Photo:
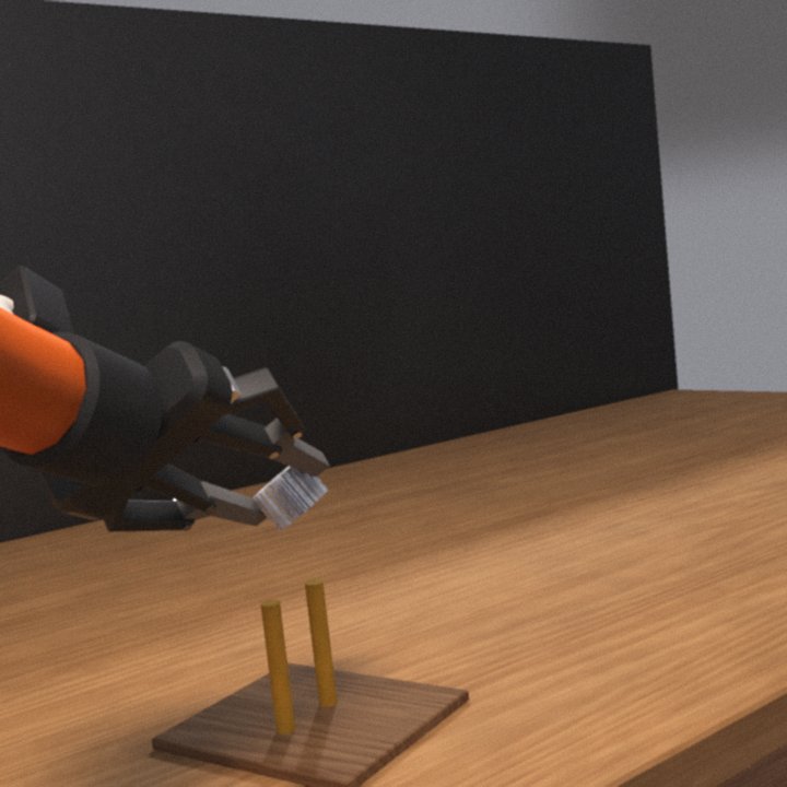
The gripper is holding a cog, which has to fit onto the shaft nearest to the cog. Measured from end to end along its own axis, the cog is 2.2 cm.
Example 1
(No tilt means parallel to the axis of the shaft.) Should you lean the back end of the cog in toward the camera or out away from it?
toward
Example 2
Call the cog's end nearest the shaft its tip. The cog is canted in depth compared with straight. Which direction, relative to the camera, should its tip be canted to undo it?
Away from the camera
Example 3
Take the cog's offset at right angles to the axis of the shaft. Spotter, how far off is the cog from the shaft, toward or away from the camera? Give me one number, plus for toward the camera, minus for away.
+4 mm
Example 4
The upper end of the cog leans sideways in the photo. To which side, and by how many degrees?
Left, 33°
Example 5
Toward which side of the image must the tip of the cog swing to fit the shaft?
Left
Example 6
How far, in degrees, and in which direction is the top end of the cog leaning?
33° to the left
